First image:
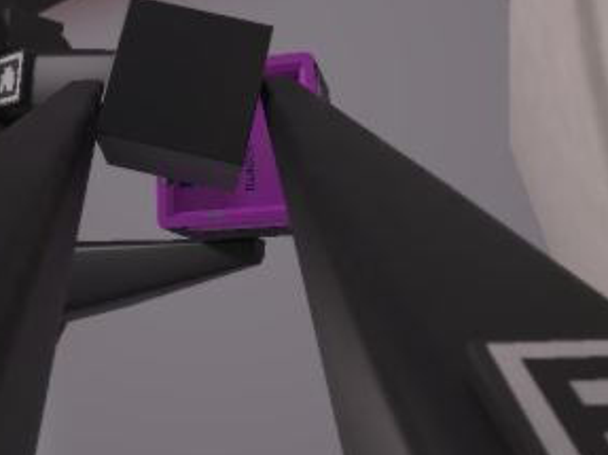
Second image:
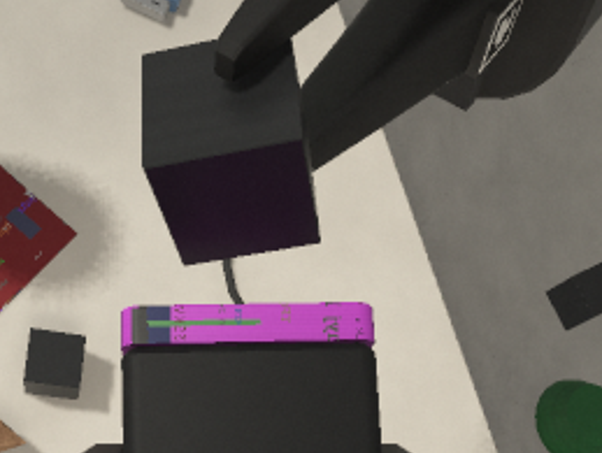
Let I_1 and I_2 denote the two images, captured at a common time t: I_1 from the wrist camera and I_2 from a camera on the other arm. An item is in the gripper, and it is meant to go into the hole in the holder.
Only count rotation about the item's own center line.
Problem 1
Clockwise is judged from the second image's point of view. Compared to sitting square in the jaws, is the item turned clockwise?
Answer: No
